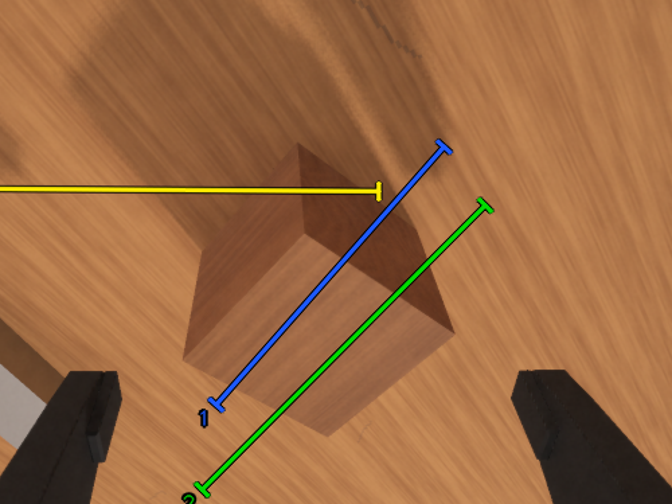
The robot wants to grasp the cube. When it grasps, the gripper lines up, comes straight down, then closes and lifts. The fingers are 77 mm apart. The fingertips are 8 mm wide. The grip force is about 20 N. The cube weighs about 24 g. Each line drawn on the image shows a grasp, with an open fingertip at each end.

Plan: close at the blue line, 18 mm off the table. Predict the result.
It's held firmly, and lifts cleanly.
